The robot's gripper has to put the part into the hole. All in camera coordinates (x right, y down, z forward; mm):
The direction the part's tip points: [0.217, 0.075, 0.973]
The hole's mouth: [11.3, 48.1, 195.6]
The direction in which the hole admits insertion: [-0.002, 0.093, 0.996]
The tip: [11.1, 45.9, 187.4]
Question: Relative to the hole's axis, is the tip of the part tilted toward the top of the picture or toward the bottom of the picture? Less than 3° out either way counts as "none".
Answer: none
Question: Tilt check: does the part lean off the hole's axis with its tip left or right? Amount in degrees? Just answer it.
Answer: 13° right
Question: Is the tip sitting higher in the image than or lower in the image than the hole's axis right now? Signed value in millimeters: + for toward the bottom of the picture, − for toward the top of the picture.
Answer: -1
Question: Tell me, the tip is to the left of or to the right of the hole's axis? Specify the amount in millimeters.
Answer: 0 mm
